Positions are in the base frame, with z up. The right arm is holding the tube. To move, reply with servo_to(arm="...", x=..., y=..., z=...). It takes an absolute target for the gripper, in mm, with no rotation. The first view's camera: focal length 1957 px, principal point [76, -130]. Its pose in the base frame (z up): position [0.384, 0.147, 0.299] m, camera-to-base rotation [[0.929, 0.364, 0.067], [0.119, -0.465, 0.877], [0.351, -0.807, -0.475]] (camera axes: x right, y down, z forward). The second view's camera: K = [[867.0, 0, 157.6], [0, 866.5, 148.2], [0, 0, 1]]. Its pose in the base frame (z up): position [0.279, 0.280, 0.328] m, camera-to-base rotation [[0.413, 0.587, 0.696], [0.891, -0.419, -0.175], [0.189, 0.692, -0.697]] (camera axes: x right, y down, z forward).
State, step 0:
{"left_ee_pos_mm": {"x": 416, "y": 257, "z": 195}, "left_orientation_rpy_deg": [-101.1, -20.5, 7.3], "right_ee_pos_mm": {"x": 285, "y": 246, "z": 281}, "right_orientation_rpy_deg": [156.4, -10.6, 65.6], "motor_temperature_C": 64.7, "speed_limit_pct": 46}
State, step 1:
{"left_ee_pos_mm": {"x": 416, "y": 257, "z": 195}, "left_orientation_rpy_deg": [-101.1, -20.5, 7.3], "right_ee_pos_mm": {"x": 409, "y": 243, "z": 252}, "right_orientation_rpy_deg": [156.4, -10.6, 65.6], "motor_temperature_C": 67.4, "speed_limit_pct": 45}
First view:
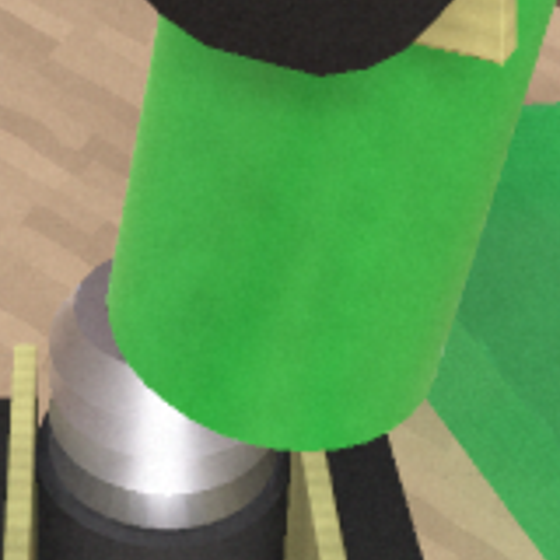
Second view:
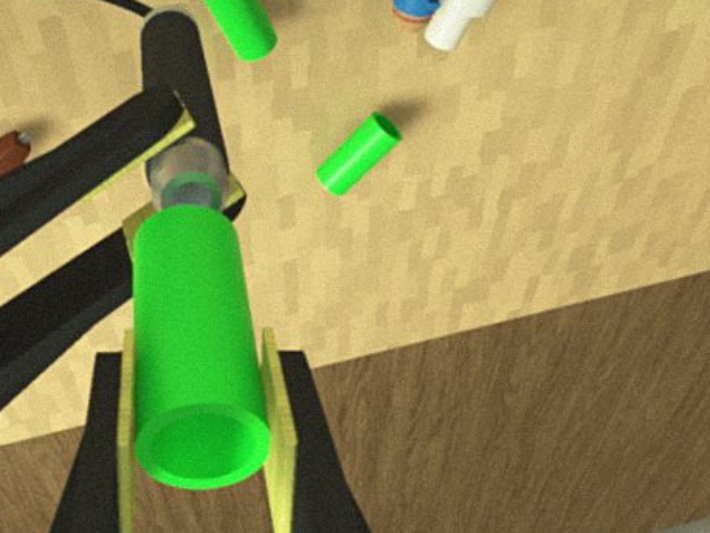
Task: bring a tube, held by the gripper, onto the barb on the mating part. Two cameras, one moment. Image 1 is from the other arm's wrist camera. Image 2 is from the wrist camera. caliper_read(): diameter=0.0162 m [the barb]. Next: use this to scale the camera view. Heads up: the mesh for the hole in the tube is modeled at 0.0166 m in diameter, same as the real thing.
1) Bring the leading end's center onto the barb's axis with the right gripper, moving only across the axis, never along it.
servo_to(arm="right", x=402, y=248, z=249)
